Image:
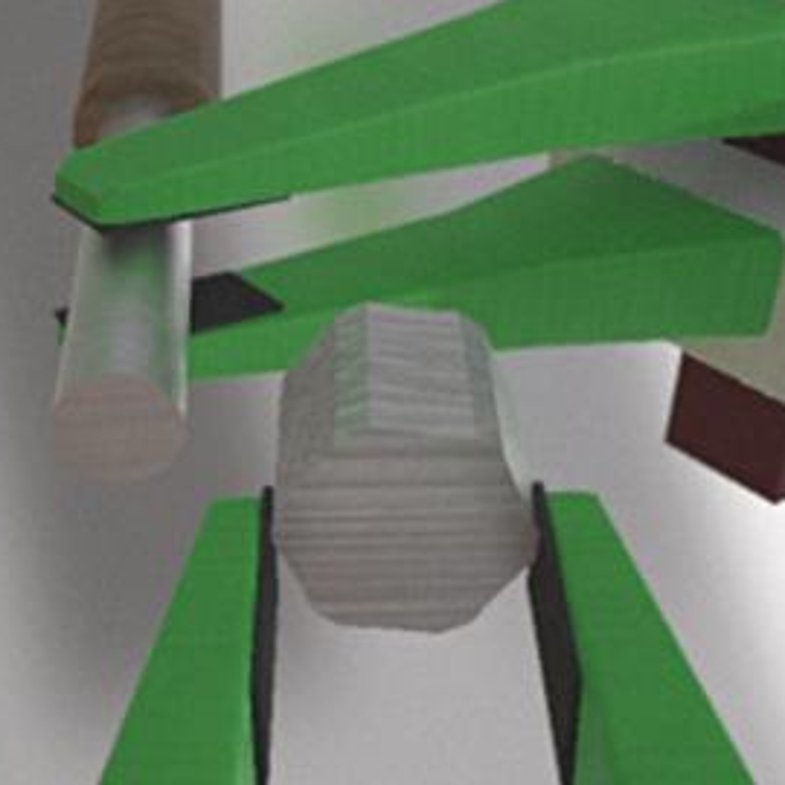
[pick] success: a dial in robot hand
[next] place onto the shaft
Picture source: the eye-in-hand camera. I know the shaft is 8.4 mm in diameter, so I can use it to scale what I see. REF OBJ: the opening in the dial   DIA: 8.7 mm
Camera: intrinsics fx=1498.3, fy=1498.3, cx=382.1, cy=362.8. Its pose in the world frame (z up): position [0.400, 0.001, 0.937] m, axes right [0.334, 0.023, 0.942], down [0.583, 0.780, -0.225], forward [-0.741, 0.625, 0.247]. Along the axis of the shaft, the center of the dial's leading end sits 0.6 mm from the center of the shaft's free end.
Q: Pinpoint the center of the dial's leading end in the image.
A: [397, 399]

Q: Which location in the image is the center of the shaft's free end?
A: [118, 429]

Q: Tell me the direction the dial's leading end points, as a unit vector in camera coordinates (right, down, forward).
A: [-0.03, -0.52, 0.85]

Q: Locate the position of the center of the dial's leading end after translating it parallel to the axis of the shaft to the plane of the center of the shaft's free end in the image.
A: [396, 393]

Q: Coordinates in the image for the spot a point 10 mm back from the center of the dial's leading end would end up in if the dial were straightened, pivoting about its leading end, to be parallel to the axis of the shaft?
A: [414, 496]

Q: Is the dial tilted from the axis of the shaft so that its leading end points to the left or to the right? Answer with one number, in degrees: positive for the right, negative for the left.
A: +4

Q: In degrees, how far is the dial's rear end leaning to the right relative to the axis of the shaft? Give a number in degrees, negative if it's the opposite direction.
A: -4

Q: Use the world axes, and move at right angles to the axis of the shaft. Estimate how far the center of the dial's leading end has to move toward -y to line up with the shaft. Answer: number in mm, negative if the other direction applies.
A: -1.1

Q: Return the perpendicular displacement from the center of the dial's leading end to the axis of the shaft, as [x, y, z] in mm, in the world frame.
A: [-4.3, 1.1, -17.3]

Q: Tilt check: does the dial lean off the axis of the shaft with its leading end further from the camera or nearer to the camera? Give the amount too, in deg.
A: Further, 2 degrees

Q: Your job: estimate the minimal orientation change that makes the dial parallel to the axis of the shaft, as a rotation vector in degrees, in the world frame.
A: [0, -4, 2]

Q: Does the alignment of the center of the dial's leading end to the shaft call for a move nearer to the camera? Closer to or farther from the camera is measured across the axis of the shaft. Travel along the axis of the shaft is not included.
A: No

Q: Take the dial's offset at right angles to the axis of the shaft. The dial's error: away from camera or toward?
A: Toward the camera.
